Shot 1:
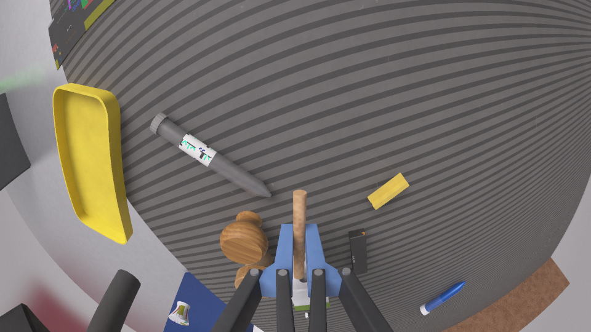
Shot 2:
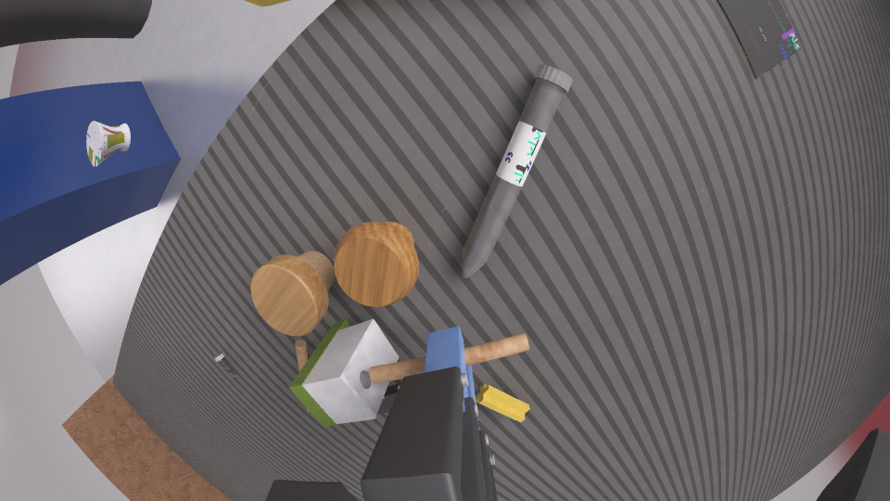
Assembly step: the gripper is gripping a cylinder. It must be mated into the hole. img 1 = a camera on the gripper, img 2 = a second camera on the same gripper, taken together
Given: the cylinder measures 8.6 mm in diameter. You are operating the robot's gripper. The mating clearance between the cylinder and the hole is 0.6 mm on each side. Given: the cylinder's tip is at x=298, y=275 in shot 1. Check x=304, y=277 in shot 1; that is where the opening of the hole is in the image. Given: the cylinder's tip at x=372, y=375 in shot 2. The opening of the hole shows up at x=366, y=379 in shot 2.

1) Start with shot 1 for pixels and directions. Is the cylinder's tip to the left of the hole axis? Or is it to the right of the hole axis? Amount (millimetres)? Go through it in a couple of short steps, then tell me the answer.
Tip at x=298, y=275, hole at x=304, y=277
Gap along the axis ≈ 8.0 mm
Pushed straight in, it lands at x=300, y=280
Its miss has a component of 4.9 px left
Scale that way ≈ 1.19 px/mm
Offset = 4.9 / 1.19 = 4.1 mm
Answer: 4.1 mm left

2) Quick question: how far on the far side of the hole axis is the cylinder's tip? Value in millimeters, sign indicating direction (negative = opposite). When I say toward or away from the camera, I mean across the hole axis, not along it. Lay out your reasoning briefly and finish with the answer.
Shot 1: tip at x=298, y=275, hole at x=304, y=277
Shot 2: tip at x=372, y=375, hole at x=366, y=379
Let g be the gap along the axis, d the offset away from shot 1's camera, and s the offset to the right in shot 1
s ≈ -4.2 mm
In shot 1 it looks 3.0 mm out along the axis: 0.56 g + 0.83 d + 0.02 s = 3.0
In shot 2 it looks 3.9 mm out along the axis: 0.81 g + 0.39 d + 0.44 s = 3.9
Solving: g = 7.9 mm, d = -1.6 mm
Answer: -1.6

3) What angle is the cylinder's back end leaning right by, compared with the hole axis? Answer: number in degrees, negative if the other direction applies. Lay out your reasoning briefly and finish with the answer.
Tip at x=298, y=275
50 mm back along its center line: x=299, y=227
If it were straight, that would be at x=286, y=234
The difference has a component of 15.0 px right
At about 1.48 px/mm, that's 15.0 / 1.48 = 10.1 mm
Its back end leans asin(10.1 / 50) = 12° that way, so its tip points left
Answer: 12

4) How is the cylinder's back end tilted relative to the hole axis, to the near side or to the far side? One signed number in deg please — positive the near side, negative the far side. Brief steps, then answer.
Tip at x=298, y=275
50 mm back along its center line: x=299, y=227
If it were straight, that would be at x=286, y=234
The difference has a component of 4.9 px to the far side
At about 1.01 px/mm, that's 4.9 / 1.01 = 4.9 mm
Its back end leans asin(4.9 / 50) = 6° that way, so its tip points to the near side
Answer: -6

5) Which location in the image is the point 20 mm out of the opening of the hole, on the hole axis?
x=300, y=264

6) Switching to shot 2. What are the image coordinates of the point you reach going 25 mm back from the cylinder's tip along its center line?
x=420, y=366

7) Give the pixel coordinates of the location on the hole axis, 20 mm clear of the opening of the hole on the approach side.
x=397, y=372

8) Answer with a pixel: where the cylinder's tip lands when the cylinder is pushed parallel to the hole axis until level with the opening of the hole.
x=360, y=377

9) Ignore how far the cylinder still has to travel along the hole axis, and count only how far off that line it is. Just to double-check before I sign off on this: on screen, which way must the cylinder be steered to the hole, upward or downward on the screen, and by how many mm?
Downward, 1.5 mm

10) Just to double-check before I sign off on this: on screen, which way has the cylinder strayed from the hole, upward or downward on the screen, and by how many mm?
Upward, 1.5 mm

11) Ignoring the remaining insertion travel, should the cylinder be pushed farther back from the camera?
Yes.

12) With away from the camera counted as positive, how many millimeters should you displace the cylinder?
4.2 mm
